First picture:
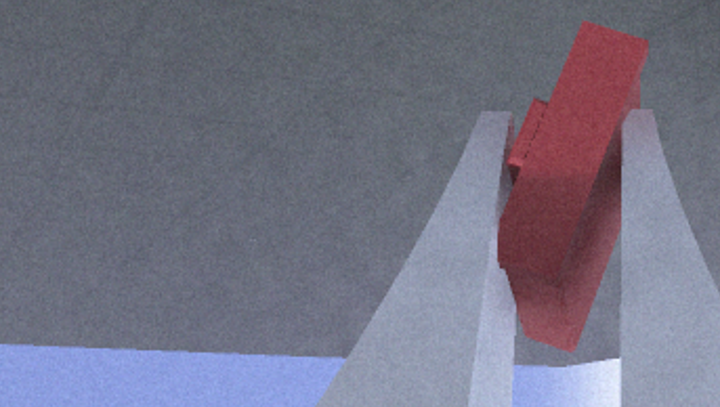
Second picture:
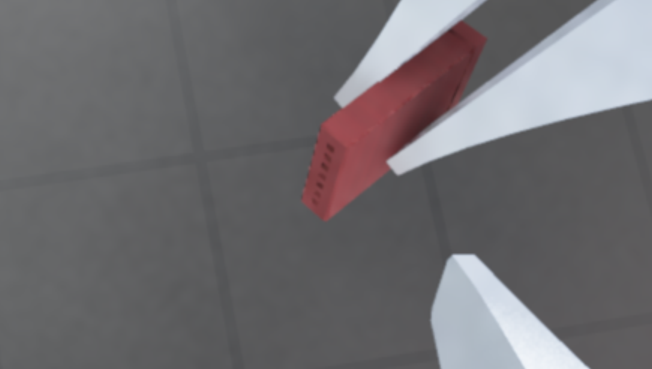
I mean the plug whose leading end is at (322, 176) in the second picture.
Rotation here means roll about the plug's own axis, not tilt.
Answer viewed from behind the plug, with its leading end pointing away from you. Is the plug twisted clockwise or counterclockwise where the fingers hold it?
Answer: clockwise
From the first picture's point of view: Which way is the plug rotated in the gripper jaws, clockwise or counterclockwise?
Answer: clockwise
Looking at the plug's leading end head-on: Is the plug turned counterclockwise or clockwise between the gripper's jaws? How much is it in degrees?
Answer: counterclockwise, 20 deg
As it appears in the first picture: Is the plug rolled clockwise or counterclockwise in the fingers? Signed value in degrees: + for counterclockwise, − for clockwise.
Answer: -20
